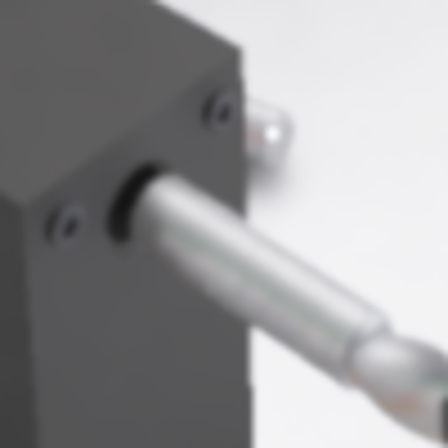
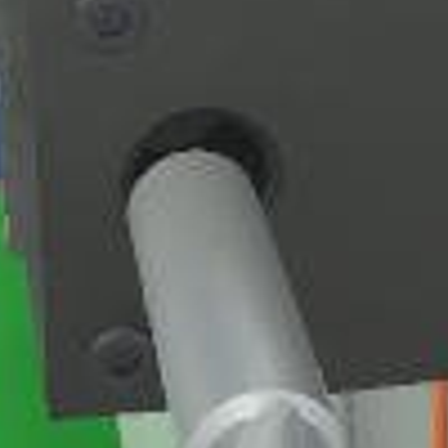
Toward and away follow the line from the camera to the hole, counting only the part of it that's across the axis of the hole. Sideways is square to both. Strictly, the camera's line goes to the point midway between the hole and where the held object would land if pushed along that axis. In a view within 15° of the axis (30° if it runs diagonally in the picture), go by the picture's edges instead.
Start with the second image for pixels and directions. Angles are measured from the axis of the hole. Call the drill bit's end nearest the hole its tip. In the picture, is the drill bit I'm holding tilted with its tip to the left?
No

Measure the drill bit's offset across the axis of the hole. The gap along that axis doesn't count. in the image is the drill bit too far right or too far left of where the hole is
too far left

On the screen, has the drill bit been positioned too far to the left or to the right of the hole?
It has been positioned too far to the left.

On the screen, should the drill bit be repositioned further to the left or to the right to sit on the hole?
It should be repositioned further to the right.
